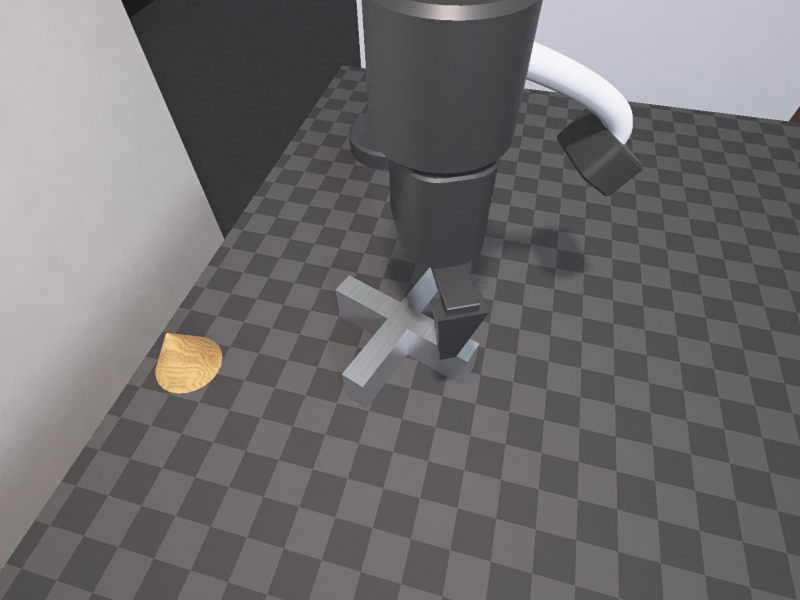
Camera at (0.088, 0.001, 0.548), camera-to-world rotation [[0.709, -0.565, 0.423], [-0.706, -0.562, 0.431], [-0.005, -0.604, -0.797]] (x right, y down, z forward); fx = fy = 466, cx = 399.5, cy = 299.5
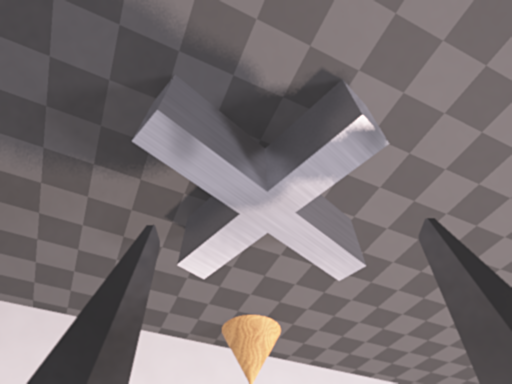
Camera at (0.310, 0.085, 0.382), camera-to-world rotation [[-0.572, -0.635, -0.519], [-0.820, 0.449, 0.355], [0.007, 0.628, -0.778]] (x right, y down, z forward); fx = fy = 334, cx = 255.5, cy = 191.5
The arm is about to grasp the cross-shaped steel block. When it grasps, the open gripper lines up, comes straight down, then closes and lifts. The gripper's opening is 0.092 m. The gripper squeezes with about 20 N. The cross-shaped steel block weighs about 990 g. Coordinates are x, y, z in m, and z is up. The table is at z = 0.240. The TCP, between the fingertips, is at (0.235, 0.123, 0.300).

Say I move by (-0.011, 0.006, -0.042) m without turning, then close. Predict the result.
It's held firmly, and lifts cleanly.

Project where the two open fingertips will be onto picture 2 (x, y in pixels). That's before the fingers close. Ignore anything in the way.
(185, 187) and (381, 182)

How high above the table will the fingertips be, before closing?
0.018 m

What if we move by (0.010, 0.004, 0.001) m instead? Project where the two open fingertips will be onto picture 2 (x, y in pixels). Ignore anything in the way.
(125, 222) and (399, 215)

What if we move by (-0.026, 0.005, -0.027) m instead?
(204, 226) and (405, 221)
